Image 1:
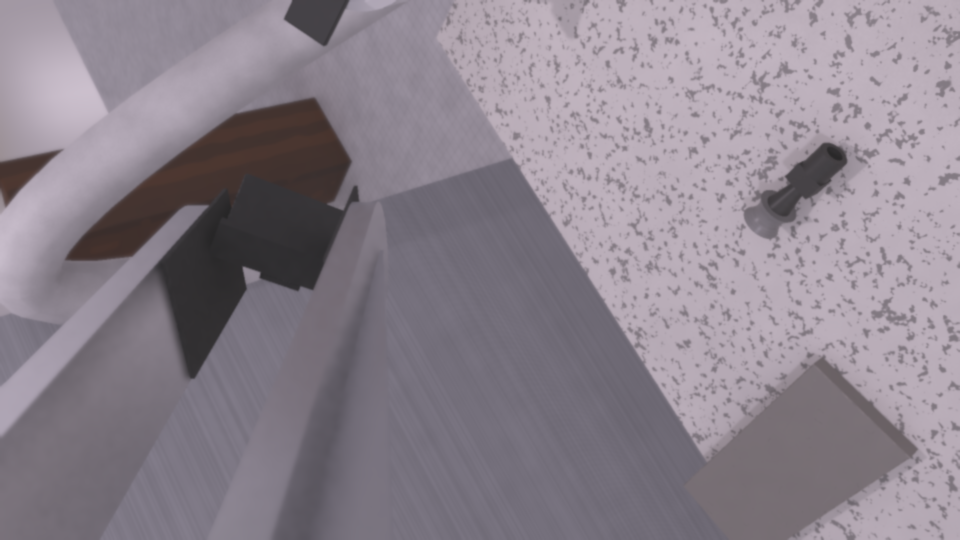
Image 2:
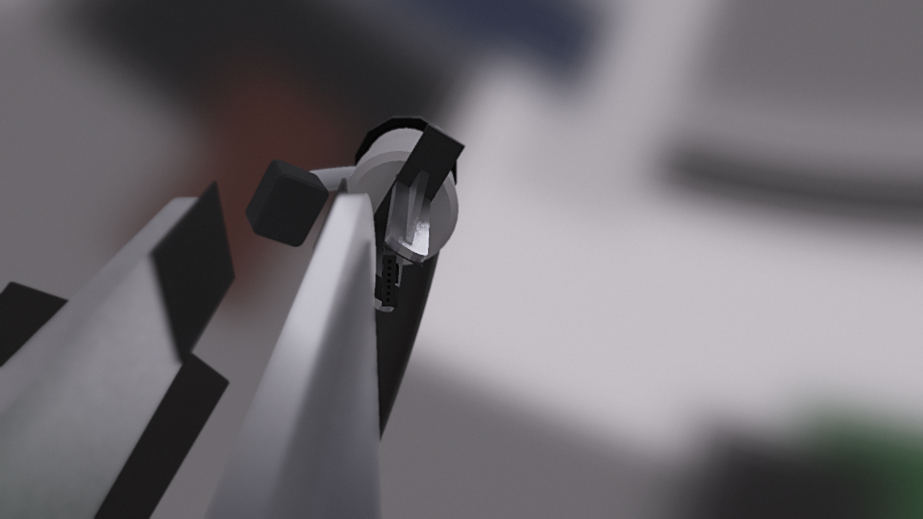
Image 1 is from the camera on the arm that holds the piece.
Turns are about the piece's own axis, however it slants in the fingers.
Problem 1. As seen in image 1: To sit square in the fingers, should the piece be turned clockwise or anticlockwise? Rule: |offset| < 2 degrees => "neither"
Anticlockwise
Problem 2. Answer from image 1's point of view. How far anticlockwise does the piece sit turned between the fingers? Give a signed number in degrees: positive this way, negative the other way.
-28
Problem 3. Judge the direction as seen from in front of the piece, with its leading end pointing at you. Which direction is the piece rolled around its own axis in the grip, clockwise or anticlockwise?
Anticlockwise
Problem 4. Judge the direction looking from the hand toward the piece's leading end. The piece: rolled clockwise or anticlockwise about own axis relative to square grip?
Clockwise
